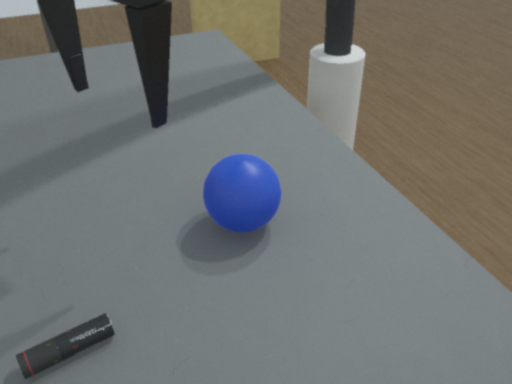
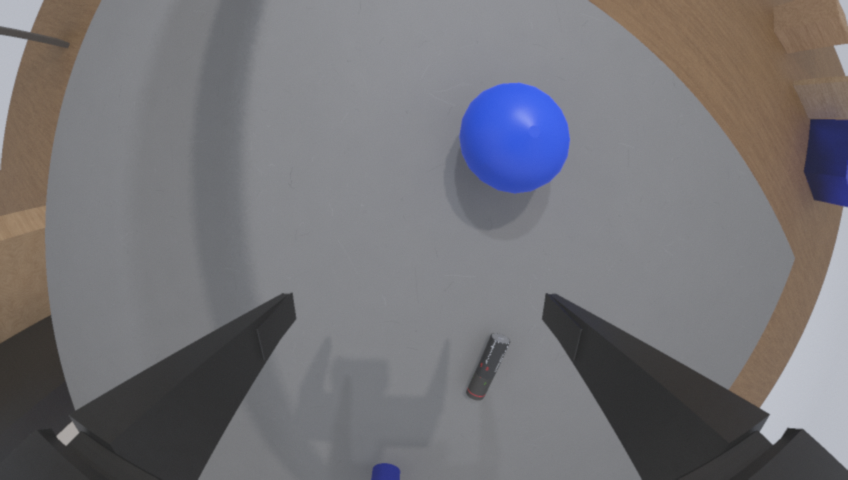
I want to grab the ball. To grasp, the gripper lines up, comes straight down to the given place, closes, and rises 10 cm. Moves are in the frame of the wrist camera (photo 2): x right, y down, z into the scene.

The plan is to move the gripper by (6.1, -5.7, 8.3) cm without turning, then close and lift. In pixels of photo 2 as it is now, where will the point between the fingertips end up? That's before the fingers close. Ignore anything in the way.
(515, 191)

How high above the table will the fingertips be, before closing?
4.1 cm

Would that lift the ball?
No.

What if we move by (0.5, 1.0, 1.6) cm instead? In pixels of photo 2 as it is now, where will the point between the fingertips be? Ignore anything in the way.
(432, 325)

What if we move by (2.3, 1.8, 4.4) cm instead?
(466, 324)

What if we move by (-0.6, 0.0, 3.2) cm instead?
(406, 294)
